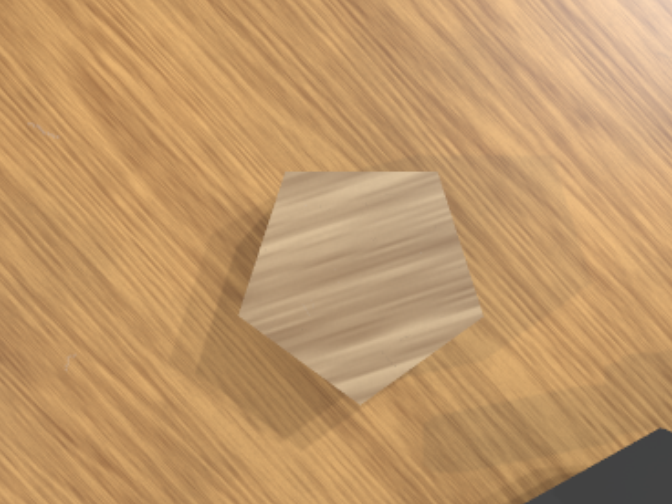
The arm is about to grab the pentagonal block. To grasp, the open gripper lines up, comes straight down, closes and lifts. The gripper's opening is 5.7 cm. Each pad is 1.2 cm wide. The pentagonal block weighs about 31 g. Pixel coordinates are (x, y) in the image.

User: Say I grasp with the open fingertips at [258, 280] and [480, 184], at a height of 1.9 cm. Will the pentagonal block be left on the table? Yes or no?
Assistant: Yes
